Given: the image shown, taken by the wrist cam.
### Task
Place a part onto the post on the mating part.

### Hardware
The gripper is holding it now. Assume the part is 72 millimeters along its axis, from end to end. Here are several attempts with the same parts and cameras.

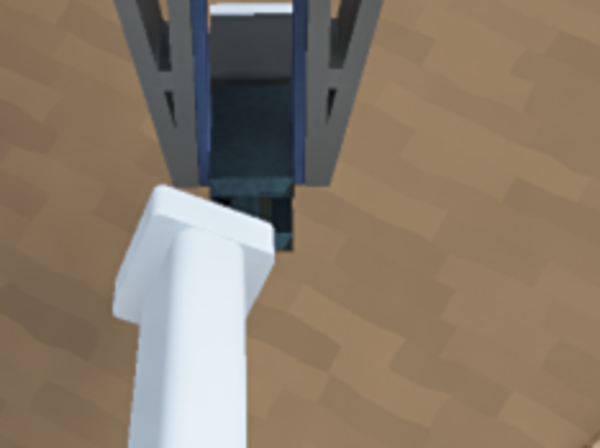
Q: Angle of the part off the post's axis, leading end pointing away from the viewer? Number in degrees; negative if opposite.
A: 0

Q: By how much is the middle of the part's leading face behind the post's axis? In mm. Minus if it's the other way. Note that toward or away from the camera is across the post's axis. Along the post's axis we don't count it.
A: 1

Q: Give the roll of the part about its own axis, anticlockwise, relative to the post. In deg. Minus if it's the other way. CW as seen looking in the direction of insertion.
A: -24
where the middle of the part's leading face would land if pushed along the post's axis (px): (195, 224)
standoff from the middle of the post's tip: 9 mm

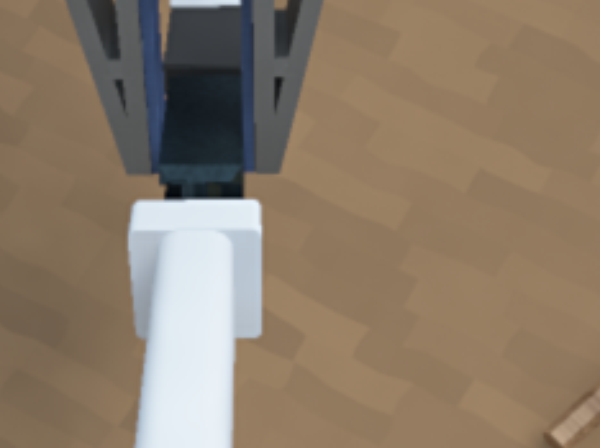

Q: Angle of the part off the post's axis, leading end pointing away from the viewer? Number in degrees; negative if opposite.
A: 0

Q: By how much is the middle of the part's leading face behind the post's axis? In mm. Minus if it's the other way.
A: 0

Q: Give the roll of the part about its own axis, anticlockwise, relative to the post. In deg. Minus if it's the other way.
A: 0
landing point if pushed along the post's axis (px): (201, 208)
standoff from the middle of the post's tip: 14 mm

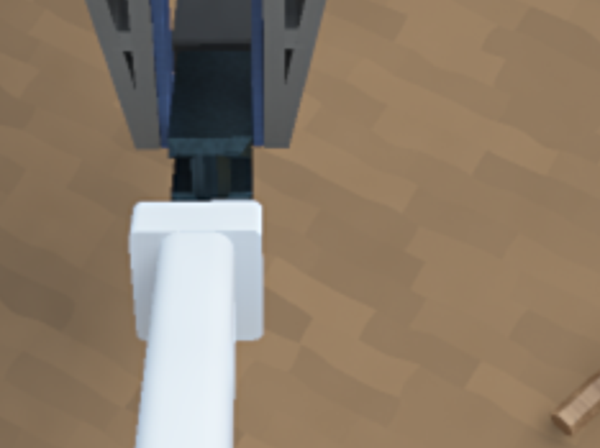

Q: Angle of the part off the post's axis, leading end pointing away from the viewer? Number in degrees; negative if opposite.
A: 0

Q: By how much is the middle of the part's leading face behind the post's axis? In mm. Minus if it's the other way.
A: 4

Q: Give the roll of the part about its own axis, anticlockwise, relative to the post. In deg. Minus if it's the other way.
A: 0
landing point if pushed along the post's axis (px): (202, 203)
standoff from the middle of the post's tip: 16 mm

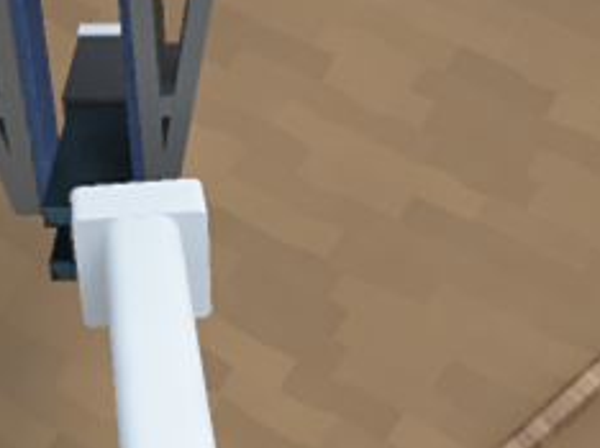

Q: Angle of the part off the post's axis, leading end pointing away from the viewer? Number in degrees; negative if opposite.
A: -2

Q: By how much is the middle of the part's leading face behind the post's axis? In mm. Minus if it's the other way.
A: -7

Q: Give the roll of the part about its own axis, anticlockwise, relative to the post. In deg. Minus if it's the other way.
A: 0
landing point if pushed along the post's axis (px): (141, 223)
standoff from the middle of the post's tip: 4 mm

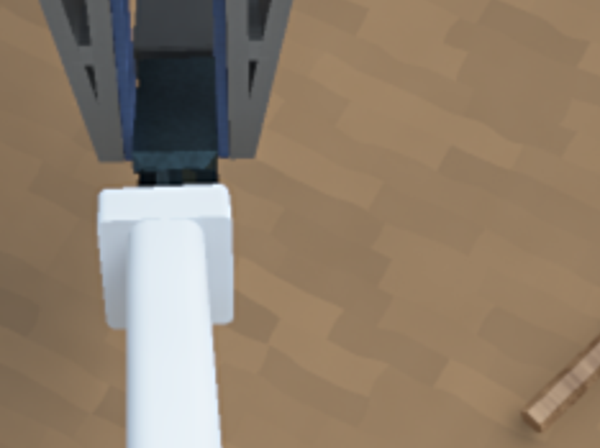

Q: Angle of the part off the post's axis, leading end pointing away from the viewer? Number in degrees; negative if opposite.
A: -1

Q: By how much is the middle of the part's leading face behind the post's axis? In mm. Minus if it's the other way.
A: 1

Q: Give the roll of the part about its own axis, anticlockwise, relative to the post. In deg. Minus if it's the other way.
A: 0
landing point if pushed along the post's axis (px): (167, 198)
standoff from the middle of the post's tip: 12 mm

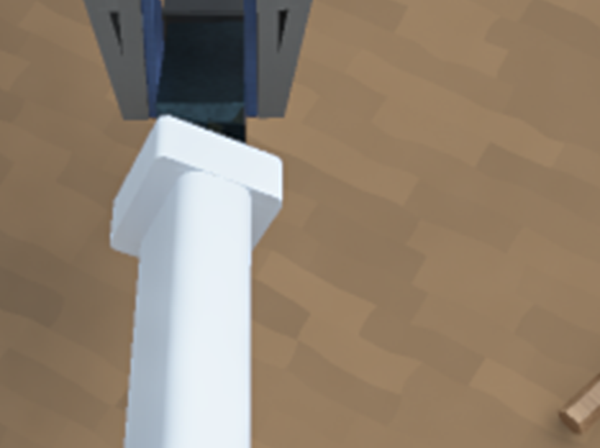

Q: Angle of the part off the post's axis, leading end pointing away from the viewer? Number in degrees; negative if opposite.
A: -14

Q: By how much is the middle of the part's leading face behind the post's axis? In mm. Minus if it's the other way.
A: 0

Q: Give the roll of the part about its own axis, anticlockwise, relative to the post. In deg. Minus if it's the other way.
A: -27
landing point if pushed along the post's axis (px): (199, 148)
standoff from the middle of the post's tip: 11 mm

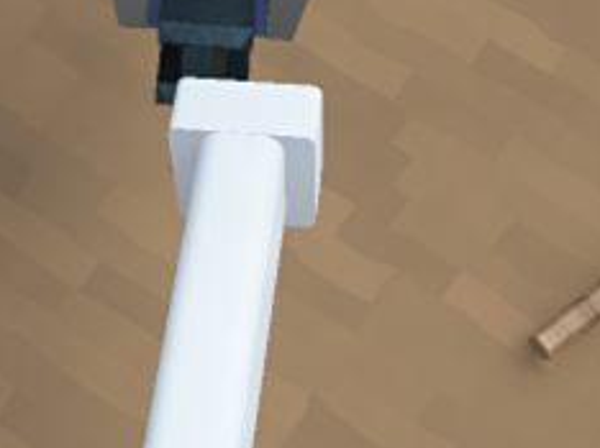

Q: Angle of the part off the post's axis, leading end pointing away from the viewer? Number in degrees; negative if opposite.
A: -16

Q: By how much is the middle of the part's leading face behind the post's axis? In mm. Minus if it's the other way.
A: 2

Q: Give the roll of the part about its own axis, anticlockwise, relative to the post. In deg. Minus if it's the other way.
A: 6
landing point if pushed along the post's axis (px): (253, 87)
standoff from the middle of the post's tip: 11 mm

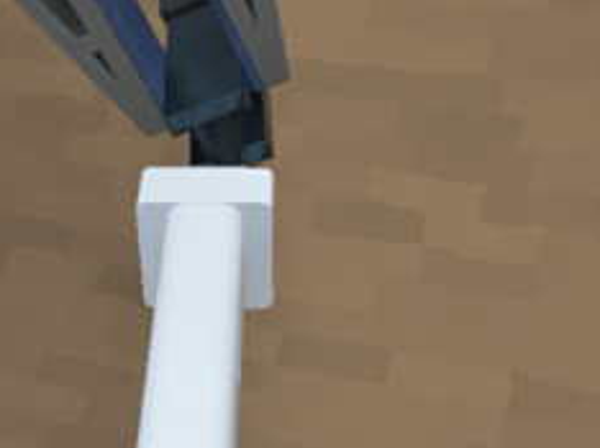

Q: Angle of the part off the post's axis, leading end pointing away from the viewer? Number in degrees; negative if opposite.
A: -2

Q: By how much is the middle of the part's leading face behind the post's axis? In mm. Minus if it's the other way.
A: 3

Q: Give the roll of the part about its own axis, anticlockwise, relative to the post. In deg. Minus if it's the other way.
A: -23
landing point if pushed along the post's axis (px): (208, 160)
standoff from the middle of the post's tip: 17 mm
